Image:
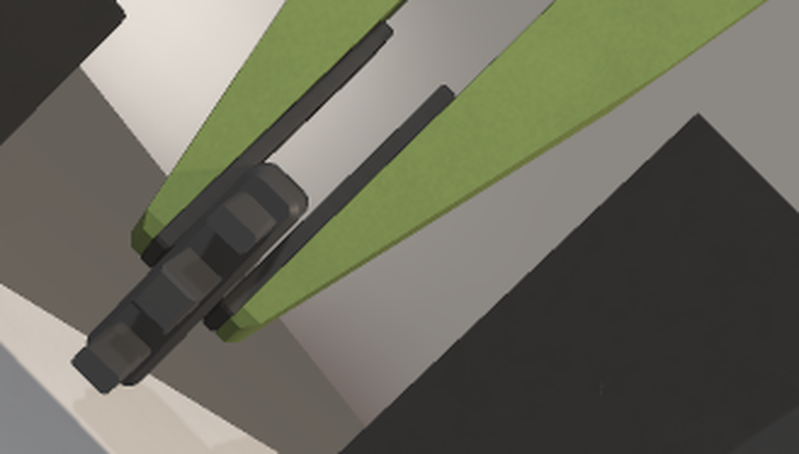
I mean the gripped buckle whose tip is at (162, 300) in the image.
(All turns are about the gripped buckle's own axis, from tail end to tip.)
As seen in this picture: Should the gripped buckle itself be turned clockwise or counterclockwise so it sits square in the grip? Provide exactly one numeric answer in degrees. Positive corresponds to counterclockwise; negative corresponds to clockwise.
-1.6

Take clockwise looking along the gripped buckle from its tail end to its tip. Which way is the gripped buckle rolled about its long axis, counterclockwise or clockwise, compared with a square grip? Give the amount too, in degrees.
1.6 degrees clockwise

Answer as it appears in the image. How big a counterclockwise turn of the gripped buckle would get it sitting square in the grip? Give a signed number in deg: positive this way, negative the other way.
-1.6
